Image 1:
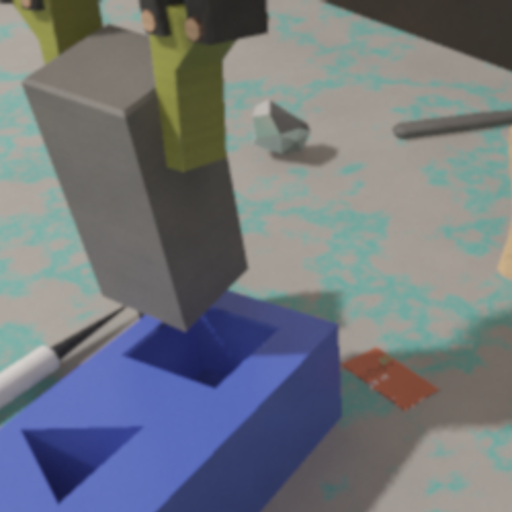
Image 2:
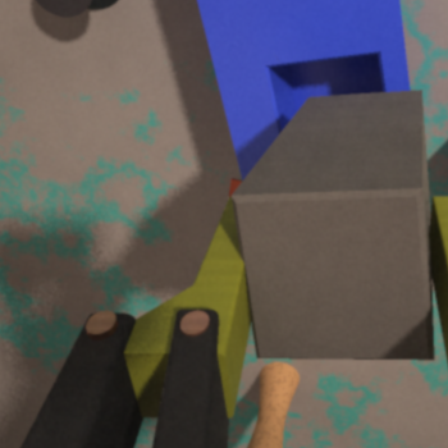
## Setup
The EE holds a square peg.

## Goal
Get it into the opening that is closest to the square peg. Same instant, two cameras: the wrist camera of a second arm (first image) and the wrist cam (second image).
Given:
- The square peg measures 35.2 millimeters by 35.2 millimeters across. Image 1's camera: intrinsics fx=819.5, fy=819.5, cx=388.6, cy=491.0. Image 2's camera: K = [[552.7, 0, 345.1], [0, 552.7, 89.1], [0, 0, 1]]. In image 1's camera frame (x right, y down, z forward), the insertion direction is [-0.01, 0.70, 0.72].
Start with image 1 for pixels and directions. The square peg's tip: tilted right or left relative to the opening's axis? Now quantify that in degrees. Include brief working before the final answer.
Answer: Tip at (177, 284)
50 mm back along its center line: (139, 150)
If it were straight, that would be at (148, 137)
The difference has a component of 10.6 px left
At about 3.48 px/mm, that's 10.6 / 3.48 = 3.0 mm
Its tail end leans asin(3.0 / 50) = 3° that way, so its tip points right
=> 3 deg right

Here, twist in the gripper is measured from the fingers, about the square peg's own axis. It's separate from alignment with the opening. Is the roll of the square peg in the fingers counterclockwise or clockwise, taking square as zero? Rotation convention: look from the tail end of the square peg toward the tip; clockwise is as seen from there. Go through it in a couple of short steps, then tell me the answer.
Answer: Across its tip, its midline runs from (146, 314) to (206, 257)
Square in the fingers, that would run from (142, 312) to (209, 258)
So it's rolled about 6° counterclockwise
=> Counterclockwise

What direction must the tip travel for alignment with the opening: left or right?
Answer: Right

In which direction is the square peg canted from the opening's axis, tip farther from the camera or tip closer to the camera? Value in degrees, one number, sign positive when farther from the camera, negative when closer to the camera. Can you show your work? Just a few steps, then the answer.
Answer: If it were straight, the square peg would be seen about 59° from end-on
It's seen about 51° from end-on
Its tail end leans 59 - 51 = 8° closer to the camera, so its tip points farther from the camera
=> +8

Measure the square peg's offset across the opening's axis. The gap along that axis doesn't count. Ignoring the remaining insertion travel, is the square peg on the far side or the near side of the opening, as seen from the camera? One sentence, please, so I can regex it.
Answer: It is on the far side.

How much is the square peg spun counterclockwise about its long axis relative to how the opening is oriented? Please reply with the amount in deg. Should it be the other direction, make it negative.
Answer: -2

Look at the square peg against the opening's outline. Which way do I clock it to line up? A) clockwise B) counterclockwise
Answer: B
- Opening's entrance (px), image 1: (202, 341)
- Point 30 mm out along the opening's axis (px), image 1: (187, 263)
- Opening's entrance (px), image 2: (331, 112)
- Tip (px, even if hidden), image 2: (369, 146)
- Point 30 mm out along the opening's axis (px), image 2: (322, 154)
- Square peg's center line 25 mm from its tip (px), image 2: (361, 177)
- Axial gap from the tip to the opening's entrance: 14.9 mm
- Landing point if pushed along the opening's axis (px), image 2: (370, 126)
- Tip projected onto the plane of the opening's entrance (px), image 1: (184, 321)
